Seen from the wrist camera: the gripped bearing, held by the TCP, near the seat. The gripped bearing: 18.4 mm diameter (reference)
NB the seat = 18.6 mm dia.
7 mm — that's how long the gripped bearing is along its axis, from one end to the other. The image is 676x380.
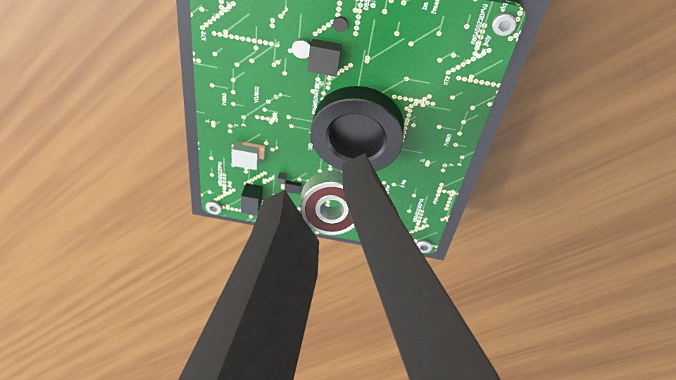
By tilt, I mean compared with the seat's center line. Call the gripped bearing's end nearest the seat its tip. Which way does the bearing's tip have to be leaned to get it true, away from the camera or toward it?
Toward

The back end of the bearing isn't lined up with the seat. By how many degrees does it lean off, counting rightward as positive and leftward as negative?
+6°

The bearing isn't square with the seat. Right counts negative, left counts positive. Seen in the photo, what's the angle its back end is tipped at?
-6°

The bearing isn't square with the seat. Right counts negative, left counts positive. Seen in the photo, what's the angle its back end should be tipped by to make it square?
6°

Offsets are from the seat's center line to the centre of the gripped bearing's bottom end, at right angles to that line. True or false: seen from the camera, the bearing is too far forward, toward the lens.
False

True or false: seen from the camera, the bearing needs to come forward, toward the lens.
True

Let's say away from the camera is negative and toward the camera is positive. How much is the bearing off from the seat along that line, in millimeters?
-3.0 mm

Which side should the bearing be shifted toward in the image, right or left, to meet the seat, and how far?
Right, 4.0 mm

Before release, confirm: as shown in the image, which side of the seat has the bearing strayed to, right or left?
Left

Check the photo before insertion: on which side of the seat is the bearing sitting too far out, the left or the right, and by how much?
The left, 4.0 mm
